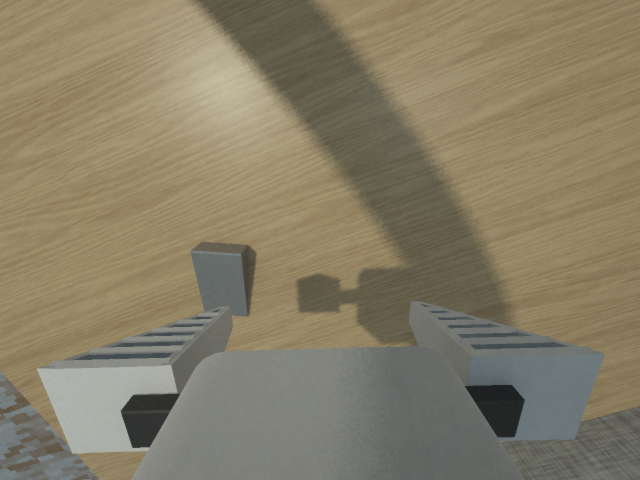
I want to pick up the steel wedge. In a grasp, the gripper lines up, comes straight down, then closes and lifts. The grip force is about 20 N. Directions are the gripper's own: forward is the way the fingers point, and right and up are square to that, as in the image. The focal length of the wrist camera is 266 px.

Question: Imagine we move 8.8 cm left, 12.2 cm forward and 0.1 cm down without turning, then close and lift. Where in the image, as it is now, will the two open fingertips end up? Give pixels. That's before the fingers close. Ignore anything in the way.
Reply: (176, 243) and (268, 241)

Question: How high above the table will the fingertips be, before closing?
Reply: 0.5 cm

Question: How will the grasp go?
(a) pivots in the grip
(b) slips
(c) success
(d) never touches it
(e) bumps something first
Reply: c
